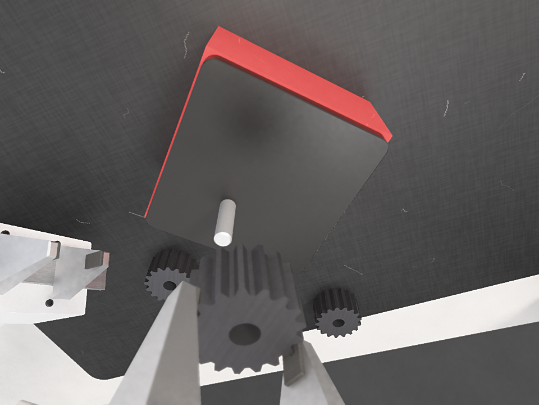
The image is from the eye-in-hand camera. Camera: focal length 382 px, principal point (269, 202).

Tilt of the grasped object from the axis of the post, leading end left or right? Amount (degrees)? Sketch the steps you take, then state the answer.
Leading end at (242, 286)
20 mm back along its center line: (244, 327)
If it were straight, that would be at (239, 329)
The difference has a component of 4.8 px right
At about 2.91 px/mm, that's 4.8 / 2.91 = 1.6 mm
Its back end leans asin(1.6 / 20) = 5° that way, so its leading end points left
Final answer: 5 degrees left

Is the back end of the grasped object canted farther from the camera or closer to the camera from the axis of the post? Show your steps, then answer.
If it were straight, the grasped object would be seen about 46° from end-on
It's seen about 43° from end-on
Its back end leans 46 - 43 = 3° closer to the camera, so its leading end points farther from the camera
Final answer: closer

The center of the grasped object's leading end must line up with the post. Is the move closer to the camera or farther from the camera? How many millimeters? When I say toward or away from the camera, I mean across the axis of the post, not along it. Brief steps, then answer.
Leading end at (242, 286), post at (222, 240)
Gap along the axis ≈ 47.0 mm
Pushed straight on, it lands at (247, 215)
Its miss has a component of 27.2 px closer to the camera
Scale that way ≈ 1.59 px/mm
Offset = 27.2 / 1.59 = 17.1 mm
Final answer: 17.1 mm farther
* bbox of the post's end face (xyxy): [215, 234, 230, 246]
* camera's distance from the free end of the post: 19.8 cm
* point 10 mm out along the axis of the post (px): (220, 253)
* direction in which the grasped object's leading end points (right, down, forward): [-0.10, -0.51, 0.86]
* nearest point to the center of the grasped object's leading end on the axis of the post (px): (211, 313)
